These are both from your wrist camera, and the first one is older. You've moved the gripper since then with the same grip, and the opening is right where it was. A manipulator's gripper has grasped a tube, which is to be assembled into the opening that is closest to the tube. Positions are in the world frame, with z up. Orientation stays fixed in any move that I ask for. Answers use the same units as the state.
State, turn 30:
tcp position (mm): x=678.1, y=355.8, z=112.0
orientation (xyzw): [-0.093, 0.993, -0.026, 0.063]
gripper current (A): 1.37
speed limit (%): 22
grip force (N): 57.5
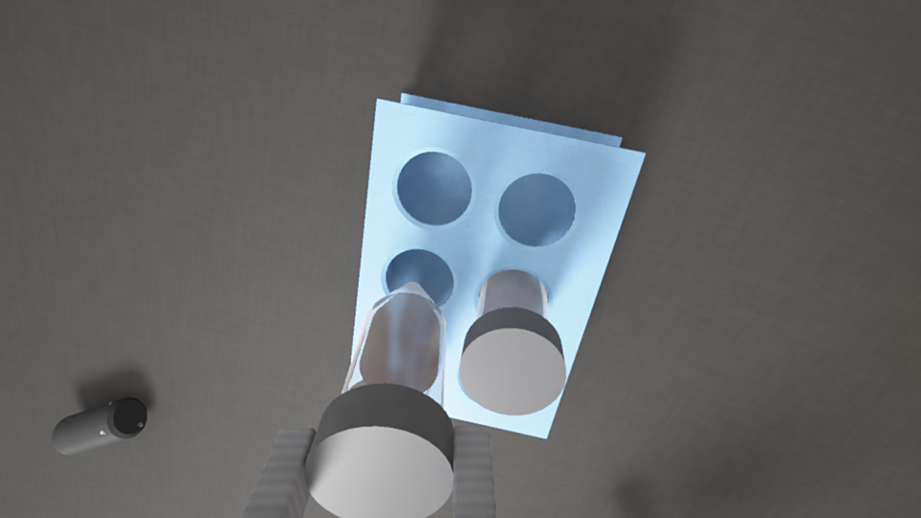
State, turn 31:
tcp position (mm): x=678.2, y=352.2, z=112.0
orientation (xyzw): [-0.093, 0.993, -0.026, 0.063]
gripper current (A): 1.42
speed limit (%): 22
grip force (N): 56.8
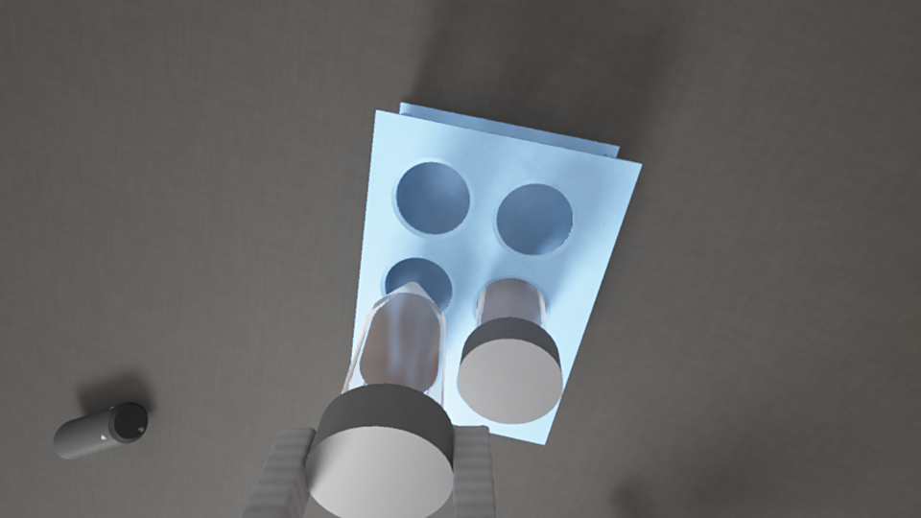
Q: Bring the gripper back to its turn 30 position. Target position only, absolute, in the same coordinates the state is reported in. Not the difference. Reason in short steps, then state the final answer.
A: Now at x=678.2, y=352.2, z=112.0
Move by x=-0.1, y=3.6, z=0.0
x: 678.2 - 0.1 = 678.1
y: 352.2 + 3.6 = 355.8
z: 112.0 + 0.0 = 112.0
So: x=678.1, y=355.8, z=112.0
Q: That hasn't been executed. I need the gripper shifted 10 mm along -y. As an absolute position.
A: x=678.2, y=342.2, z=112.0
